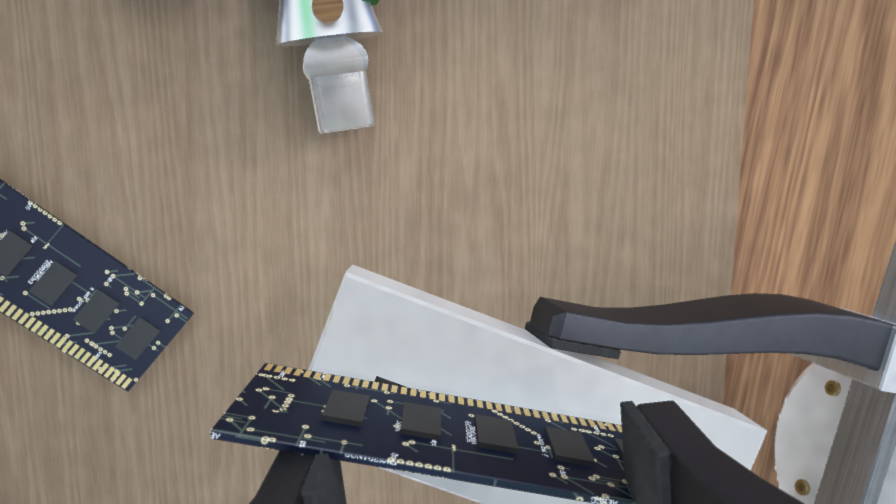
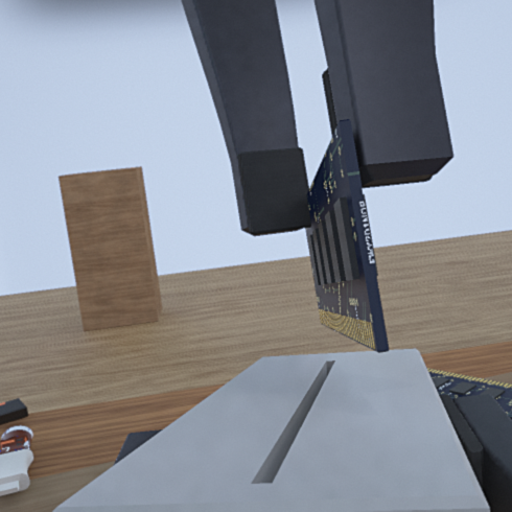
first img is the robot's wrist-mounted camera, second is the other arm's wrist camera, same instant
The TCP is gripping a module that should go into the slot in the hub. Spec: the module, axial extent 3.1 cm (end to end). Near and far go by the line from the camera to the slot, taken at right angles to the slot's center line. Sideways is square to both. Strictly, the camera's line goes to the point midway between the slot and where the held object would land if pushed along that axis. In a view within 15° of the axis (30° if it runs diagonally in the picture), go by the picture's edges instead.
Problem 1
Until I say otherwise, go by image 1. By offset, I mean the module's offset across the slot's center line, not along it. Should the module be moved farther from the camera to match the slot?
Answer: Yes

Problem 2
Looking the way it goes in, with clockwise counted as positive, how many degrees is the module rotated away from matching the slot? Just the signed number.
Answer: -11

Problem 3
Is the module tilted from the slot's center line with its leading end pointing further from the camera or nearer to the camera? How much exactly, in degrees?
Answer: nearer, 4 deg

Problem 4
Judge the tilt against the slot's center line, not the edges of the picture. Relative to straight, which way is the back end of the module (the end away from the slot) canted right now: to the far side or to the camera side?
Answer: Far side

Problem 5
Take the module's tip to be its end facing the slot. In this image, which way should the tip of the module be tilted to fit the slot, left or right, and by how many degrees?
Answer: Left, 4 degrees

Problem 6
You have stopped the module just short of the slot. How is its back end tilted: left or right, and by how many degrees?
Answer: Left, 4°

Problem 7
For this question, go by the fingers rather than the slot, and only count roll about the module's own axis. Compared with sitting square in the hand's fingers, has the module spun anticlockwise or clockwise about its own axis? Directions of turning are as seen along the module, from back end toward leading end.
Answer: clockwise

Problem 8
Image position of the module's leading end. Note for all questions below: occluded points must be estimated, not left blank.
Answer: (461, 400)

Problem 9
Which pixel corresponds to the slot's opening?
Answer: (548, 443)

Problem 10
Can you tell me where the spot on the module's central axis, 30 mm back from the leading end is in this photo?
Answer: (467, 474)

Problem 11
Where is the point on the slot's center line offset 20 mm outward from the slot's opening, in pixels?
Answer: (570, 483)

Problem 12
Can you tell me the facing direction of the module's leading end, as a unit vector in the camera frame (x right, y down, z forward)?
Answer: [-0.02, -0.16, 0.99]

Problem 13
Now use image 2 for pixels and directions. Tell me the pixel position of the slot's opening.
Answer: (310, 397)

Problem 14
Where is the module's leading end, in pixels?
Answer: (344, 333)

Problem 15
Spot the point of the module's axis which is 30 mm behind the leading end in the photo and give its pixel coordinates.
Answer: (319, 182)

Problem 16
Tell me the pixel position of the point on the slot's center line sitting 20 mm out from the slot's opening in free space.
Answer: (301, 271)

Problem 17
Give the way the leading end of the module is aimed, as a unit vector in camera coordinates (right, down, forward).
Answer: [0.16, 0.99, -0.06]

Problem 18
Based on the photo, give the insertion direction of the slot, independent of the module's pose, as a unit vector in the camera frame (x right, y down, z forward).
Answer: [0.07, 1.00, -0.04]

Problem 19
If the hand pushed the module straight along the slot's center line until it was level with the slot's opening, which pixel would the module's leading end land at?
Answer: (346, 372)

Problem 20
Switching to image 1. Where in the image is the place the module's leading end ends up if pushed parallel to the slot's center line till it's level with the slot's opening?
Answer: (459, 389)
